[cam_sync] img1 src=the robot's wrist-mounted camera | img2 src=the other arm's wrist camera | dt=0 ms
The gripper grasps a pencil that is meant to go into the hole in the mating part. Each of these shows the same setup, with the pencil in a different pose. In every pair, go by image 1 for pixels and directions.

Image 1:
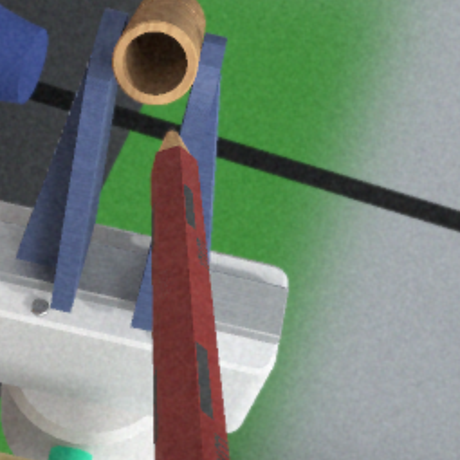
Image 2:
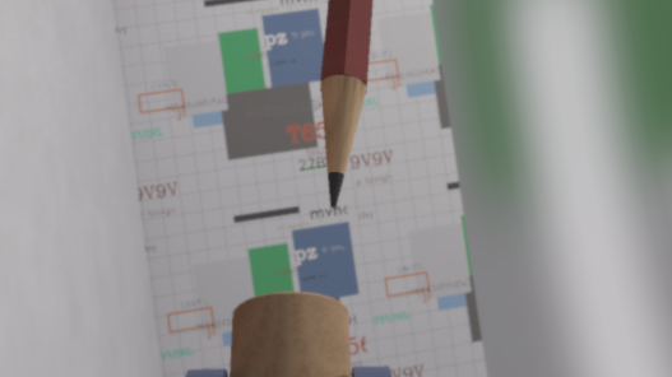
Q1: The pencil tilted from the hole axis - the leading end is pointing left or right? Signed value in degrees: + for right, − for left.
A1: -4

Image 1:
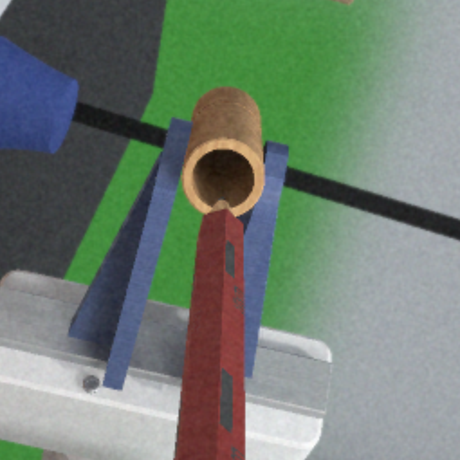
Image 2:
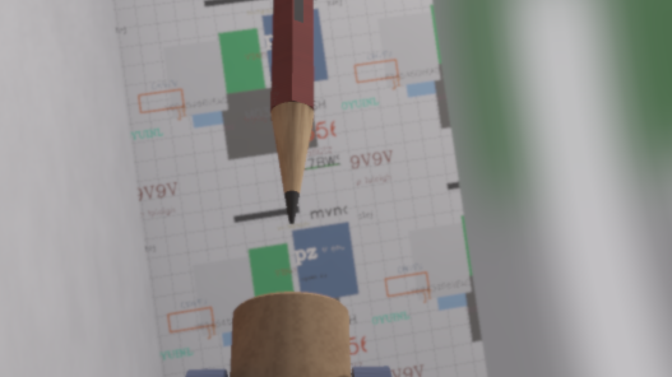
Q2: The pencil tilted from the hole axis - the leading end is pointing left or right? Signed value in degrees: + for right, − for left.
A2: 0

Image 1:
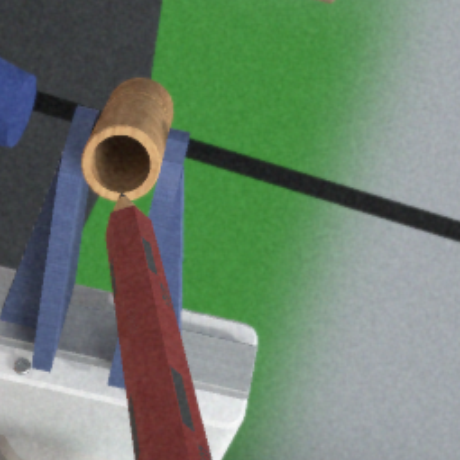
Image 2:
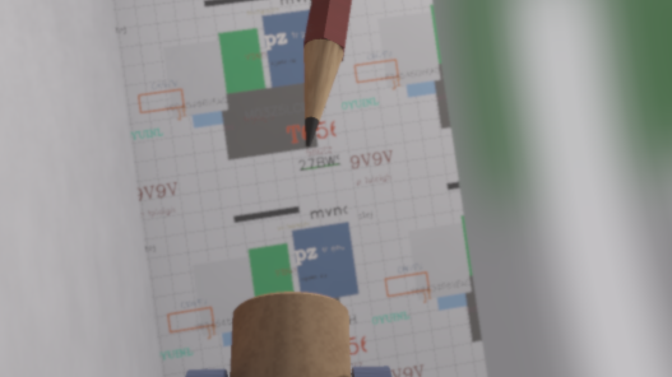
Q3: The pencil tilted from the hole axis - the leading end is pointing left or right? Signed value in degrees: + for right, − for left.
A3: -8
